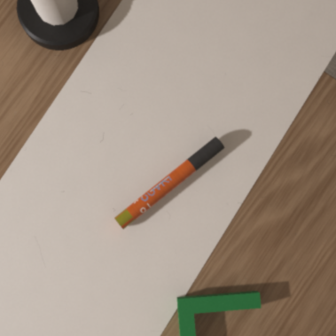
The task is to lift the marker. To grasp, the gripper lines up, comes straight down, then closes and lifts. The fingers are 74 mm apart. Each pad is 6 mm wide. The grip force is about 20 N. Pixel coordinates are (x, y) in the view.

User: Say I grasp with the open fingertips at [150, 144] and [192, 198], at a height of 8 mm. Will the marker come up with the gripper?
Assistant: Yes.
